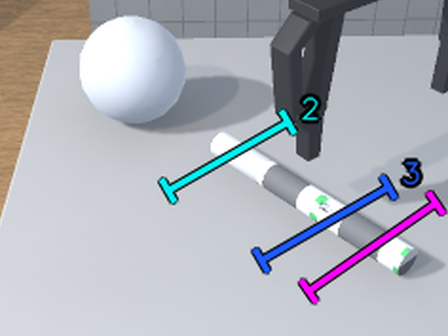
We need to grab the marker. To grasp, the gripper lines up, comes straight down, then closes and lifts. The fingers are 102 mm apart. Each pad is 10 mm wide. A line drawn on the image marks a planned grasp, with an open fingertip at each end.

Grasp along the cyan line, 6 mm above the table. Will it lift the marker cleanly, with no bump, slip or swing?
Yes.
